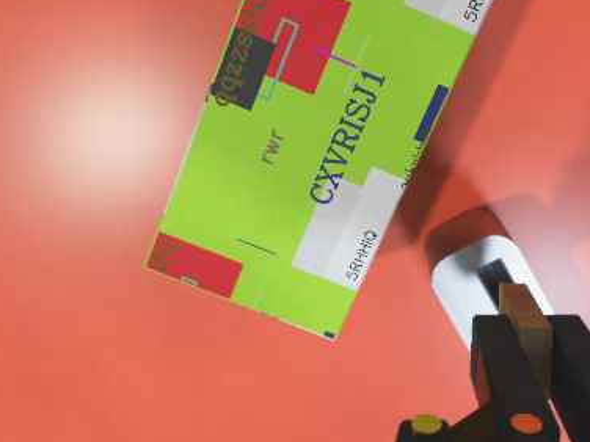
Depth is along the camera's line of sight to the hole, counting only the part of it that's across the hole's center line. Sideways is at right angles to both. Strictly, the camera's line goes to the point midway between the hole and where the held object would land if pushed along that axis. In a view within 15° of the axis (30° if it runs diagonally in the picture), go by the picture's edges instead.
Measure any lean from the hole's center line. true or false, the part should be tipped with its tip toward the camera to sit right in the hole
true
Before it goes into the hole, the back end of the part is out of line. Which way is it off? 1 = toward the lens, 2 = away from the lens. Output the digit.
1
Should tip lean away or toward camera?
toward
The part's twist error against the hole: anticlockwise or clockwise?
The twist error is clockwise.
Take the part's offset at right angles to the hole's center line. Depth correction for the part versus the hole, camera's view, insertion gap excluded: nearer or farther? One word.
farther
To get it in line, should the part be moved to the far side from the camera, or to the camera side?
To the far side from the camera, 1.4 mm.
